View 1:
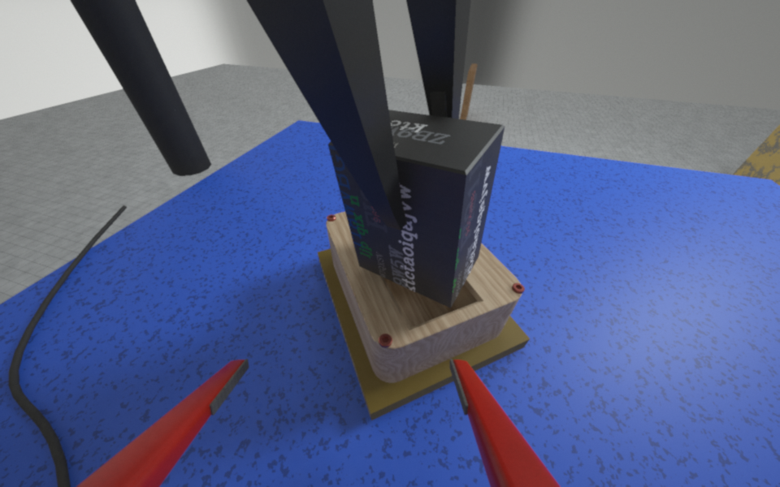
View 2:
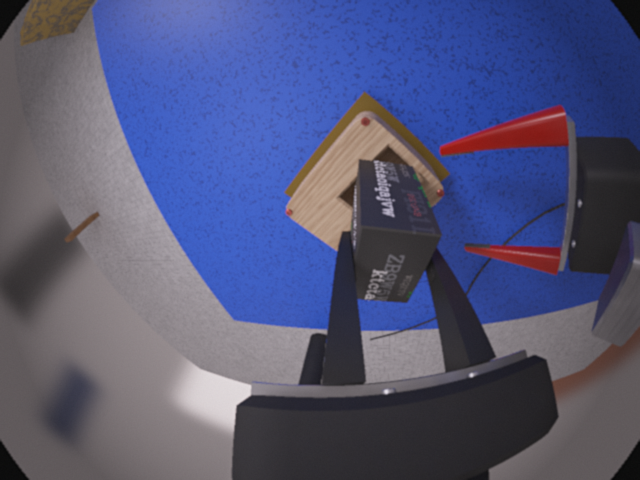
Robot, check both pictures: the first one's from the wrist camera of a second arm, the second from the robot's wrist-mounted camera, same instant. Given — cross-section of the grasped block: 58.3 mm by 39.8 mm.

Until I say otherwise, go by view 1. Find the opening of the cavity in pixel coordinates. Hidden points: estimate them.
(419, 272)
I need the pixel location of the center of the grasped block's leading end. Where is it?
(418, 262)
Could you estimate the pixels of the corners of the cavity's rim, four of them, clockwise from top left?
(369, 249), (425, 233), (478, 299), (410, 325)
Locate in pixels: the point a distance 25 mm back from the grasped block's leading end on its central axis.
(417, 231)
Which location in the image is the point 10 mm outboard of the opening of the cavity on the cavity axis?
(420, 260)
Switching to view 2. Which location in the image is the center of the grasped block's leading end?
(379, 195)
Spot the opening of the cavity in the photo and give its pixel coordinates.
(381, 190)
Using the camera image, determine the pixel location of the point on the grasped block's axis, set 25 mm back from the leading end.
(382, 214)
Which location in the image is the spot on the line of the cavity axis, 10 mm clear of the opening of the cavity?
(382, 195)
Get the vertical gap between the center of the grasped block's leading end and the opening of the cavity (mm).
6.0
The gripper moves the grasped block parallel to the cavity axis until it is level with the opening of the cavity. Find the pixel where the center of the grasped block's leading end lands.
(379, 192)
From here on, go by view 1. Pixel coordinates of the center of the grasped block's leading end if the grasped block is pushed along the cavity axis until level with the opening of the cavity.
(417, 269)
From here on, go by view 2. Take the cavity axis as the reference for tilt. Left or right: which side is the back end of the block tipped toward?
Right
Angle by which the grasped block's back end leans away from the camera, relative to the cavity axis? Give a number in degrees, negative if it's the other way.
+5
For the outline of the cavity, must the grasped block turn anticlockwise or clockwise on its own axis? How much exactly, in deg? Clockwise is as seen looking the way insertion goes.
34° clockwise
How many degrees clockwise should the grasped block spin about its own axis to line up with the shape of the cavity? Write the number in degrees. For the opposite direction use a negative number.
+34
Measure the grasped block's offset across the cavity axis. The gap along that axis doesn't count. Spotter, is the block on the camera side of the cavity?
No
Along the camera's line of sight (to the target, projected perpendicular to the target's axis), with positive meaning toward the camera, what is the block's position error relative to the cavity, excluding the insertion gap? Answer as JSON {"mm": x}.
{"mm": -1.7}
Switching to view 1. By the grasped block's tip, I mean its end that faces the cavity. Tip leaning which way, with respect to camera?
Away from the camera.
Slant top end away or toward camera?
away
